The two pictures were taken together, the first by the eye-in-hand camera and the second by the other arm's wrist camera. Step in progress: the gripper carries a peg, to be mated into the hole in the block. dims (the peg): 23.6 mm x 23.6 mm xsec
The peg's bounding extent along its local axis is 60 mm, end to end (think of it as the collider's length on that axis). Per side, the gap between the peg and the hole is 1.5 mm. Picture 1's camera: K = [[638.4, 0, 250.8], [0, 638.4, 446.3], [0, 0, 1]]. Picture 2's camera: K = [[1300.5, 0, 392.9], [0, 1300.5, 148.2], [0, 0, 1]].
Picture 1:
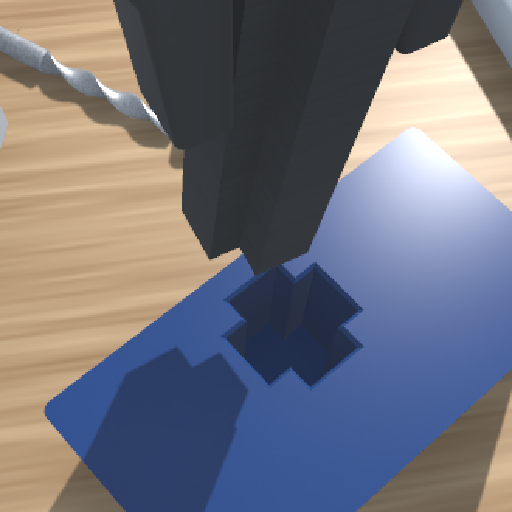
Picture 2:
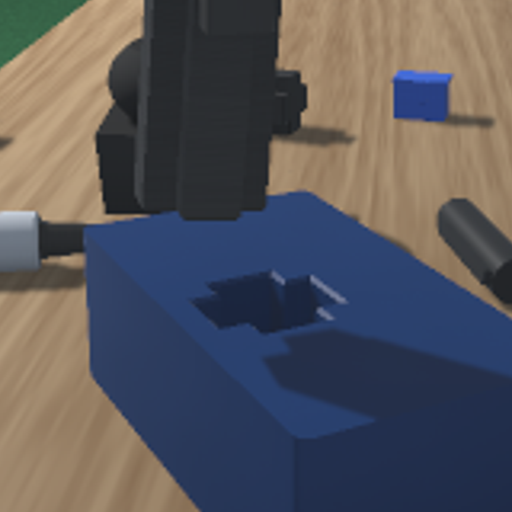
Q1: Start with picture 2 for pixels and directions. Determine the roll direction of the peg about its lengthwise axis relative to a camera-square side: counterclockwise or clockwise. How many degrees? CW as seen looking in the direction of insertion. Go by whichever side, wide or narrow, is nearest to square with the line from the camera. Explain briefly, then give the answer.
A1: Across its lower end, its midline runs from (141, 204) to (254, 205)
Square to the camera, that would run from (141, 201) to (256, 208)
So it's rolled about 11° counterclockwise
Final answer: 11 degrees counterclockwise
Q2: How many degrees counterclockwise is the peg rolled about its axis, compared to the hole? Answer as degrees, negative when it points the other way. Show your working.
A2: Across its lower end, its midline runs from (141, 204) to (254, 205)
Matched to the hole, that would run from (145, 207) to (250, 201)
So it's rolled about 13° clockwise
Final answer: -13
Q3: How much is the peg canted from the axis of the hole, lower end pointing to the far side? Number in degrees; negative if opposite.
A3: -5
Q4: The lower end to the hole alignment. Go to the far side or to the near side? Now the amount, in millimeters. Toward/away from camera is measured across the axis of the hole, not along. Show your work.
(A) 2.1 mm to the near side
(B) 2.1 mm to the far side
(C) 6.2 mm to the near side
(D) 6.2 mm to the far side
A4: Picture 2: lower end at (199, 204), hole at (267, 300)
Picture 1: lower end at (250, 214), hole at (292, 323)
Let g be the gap along the axis, d the offset away from picture 2's camera, and s the offset to the right in picture 2
s ≈ -13.2 mm
In picture 2 it looks 18.6 mm out along the axis: 0.92 g + 0.4 d + 0.01 s = 18.6
In picture 1 it looks -11.8 mm across the axis (right is positive): 0.88 d + 0.48 s = -11.8
Solving: g = 23.1 mm, d = -6.2 mm
Final answer: D
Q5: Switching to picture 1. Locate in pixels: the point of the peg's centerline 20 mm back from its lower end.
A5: (267, 141)
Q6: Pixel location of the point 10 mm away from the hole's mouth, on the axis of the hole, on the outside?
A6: (297, 300)
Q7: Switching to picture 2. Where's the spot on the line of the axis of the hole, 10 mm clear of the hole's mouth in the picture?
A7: (267, 254)
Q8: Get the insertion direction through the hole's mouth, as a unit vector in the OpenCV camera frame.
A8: [-0.02, 0.96, 0.29]
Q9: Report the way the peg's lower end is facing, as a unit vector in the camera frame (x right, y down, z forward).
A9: [-0.09, 0.97, 0.20]
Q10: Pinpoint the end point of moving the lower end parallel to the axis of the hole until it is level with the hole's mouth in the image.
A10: (201, 315)
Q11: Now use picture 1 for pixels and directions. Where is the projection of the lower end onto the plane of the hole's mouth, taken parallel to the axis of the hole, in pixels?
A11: (247, 278)
